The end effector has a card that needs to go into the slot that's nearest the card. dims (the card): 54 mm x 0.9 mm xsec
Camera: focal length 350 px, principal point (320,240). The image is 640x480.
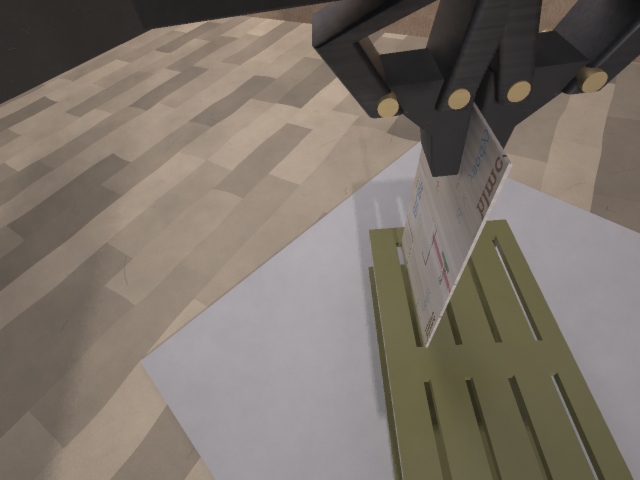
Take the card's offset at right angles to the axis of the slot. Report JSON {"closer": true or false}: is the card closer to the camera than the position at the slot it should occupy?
{"closer": true}
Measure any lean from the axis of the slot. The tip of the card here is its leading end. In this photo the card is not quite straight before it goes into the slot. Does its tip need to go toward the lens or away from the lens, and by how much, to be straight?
Away from the lens, 1.8°
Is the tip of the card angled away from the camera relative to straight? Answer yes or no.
no
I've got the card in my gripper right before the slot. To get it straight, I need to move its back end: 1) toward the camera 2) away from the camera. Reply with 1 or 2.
1
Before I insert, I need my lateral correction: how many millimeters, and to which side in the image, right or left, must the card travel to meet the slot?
2 mm, left
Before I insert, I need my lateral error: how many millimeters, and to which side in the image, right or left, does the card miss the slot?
2 mm, right
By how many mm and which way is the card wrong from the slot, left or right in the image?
2 mm right
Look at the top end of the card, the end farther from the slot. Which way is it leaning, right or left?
Right
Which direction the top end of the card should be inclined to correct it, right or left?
It should be inclined to the left.
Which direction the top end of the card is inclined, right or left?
It is inclined to the right.
